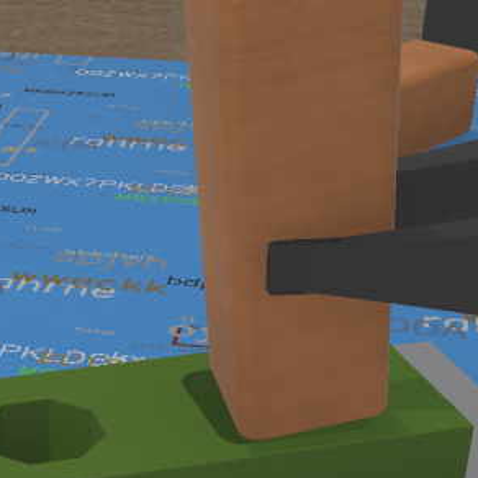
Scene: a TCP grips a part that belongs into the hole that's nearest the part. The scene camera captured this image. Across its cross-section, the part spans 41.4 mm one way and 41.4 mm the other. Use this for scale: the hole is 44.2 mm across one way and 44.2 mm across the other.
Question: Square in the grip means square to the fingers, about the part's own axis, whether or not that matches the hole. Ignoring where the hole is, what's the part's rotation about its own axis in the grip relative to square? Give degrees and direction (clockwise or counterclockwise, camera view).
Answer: 6° counterclockwise
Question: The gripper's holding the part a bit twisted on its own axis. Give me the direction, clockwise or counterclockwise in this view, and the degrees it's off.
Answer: Counterclockwise, 6°
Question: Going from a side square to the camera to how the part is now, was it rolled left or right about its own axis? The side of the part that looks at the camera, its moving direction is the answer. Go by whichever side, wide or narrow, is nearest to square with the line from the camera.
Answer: right
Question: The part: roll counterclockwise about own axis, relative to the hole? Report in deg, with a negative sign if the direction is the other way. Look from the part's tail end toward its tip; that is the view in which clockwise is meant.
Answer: -5
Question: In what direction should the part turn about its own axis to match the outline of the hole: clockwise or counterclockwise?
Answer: counterclockwise
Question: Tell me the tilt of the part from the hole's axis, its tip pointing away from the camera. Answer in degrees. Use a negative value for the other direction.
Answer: 12
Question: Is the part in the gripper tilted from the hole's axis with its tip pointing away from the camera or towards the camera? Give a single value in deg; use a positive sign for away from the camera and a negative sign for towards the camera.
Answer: 12
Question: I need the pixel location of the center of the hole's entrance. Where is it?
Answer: (274, 399)
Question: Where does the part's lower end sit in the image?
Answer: (295, 381)
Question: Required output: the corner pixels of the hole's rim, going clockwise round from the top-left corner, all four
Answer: (174, 373), (315, 355), (380, 426), (227, 448)
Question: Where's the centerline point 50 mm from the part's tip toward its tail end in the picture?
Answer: (293, 230)
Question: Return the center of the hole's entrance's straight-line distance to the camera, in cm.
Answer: 40.8 cm
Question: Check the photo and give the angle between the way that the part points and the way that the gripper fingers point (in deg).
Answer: 96°
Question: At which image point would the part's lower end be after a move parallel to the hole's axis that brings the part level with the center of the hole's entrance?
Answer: (293, 400)
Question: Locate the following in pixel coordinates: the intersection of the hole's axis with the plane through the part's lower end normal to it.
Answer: (275, 380)
